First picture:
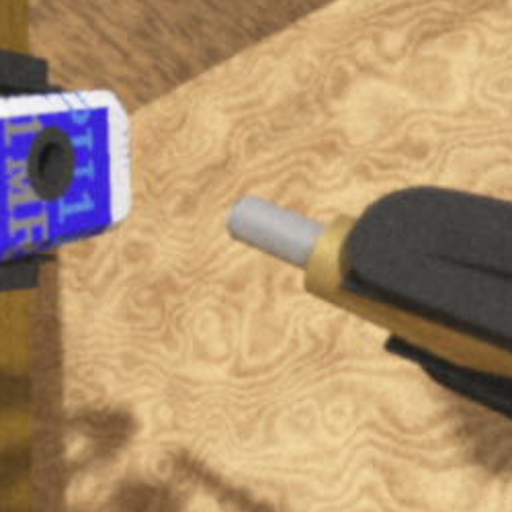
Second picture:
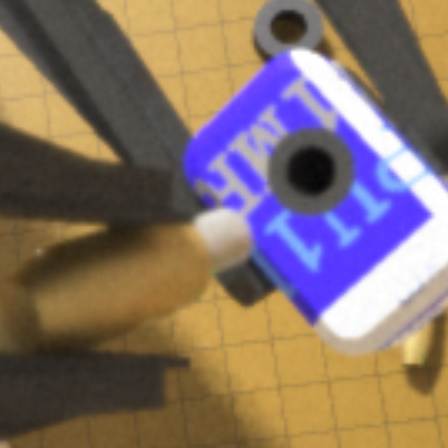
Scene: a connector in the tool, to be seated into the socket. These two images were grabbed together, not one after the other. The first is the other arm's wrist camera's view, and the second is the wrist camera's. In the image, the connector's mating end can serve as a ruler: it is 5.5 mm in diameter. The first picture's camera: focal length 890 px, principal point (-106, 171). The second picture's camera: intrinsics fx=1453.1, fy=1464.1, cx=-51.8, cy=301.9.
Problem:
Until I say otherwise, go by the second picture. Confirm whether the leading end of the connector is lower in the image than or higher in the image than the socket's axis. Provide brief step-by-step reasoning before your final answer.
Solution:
Tip at (232, 235), socket at (310, 171)
Gap along the axis ≈ 23.1 mm
Pushed straight in, it lands at (300, 235)
Its miss has a component of 64.4 px toward the bottom of the picture
Scale that way ≈ 9.1 px/mm
Offset = 64.4 / 9.1 = 7.1 mm
=> lower
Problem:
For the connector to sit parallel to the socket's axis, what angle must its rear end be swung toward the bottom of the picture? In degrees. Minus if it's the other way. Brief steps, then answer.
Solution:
Tip at (232, 235)
30 mm back along its center line: (36, 310)
If it were straight, that would be at (109, 234)
The difference has a component of 84.0 px toward the bottom of the picture
At about 12.33 px/mm, that's 84.0 / 12.33 = 6.8 mm
Its rear end leans asin(6.8 / 30) = 13° that way, so its tip points toward the top of the picture
=> -13
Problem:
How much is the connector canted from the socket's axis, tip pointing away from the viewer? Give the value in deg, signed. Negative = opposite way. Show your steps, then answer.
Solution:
Tip at (232, 235)
30 mm back along its center line: (36, 310)
If it were straight, that would be at (109, 234)
The difference has a component of 74.9 px away from the viewer
At about 11.18 px/mm, that's 74.9 / 11.18 = 6.7 mm
Its rear end leans asin(6.7 / 30) = 13° that way, so its tip points toward the viewer
=> -13
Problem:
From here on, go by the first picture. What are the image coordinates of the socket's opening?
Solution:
(51, 163)
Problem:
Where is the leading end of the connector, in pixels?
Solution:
(235, 213)
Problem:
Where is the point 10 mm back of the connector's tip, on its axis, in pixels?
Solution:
(319, 249)
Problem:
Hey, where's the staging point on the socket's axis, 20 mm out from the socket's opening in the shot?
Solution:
(189, 169)
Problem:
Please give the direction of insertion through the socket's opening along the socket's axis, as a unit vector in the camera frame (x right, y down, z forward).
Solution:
[-0.65, -0.04, 0.76]
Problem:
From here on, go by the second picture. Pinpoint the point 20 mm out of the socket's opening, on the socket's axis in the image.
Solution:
(254, 163)
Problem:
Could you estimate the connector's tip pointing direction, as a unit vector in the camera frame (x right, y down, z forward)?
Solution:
[0.68, -0.24, 0.69]
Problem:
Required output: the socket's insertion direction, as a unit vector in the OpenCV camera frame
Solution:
[0.50, -0.04, 0.87]
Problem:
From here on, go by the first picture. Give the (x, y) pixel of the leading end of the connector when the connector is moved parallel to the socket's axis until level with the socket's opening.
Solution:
(74, 200)
